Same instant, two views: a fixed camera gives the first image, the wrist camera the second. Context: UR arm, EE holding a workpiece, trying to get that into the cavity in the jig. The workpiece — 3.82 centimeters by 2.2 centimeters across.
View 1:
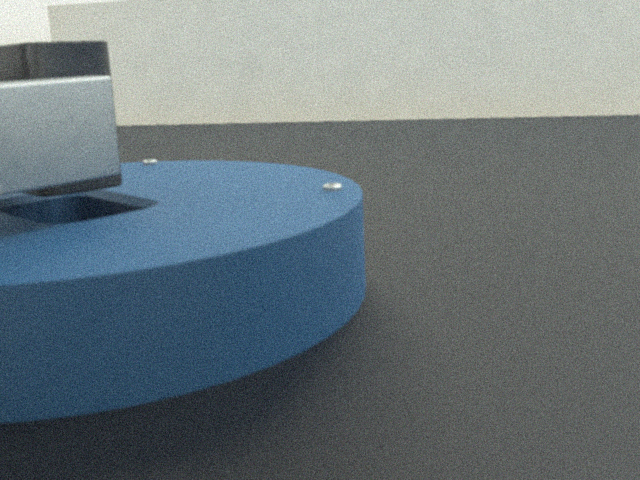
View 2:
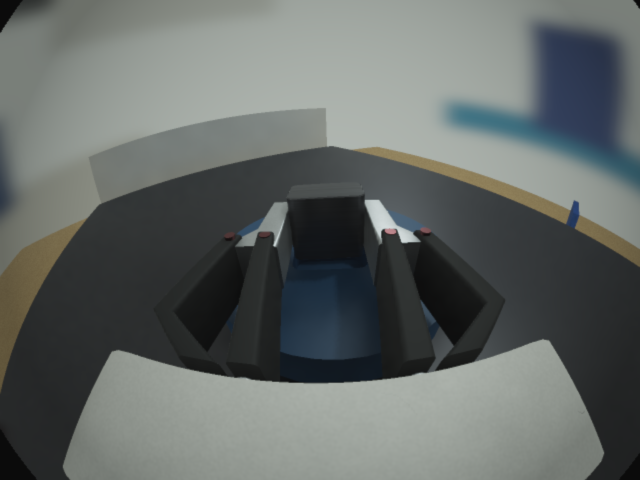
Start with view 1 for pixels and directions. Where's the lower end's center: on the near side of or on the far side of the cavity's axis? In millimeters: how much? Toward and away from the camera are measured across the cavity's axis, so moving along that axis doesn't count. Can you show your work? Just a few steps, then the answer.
View 1: lower end at x=53, y=185, cavity at x=69, y=203
View 2: lower end at x=328, y=248, cavity at x=330, y=252
Let g be the gap along the axis, d the offset away from view 1's camera, and s the offset to the right in view 1
s ≈ -3.3 mm
In view 1 it looks 5.1 mm out along the axis: 0.98 g + 0.18 d = 5.1
In view 2 it looks -0.6 mm across the axis (right is positive): -0.91 d + 0.42 s = -0.6
Solving: g = 5.4 mm, d = -0.9 mm
Answer: near side, 0.9 mm

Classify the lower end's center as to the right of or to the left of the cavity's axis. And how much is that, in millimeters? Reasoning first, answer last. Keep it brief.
Lower end at x=53, y=185, cavity at x=69, y=203
Gap along the axis ≈ 5.4 mm
Pushed straight in, it lands at x=56, y=205
Its miss has a component of 13.1 px left
Scale that way ≈ 4.01 px/mm
Offset = 13.1 / 4.01 = 3.3 mm
Answer: left, 3.3 mm

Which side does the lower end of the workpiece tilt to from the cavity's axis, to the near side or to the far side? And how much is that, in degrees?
near side, 1 degree
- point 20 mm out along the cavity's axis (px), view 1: x=59, y=127
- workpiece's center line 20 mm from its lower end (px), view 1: x=43, y=107
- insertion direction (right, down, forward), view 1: [0.04, 0.97, 0.24]
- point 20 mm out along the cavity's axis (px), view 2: x=329, y=222
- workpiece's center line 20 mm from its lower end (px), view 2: x=327, y=216
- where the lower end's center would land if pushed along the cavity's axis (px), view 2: x=329, y=255

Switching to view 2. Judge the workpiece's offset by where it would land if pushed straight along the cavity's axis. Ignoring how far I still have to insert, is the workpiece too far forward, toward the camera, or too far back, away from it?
It's too far forward.

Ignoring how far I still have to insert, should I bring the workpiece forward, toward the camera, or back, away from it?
I should bring it back.
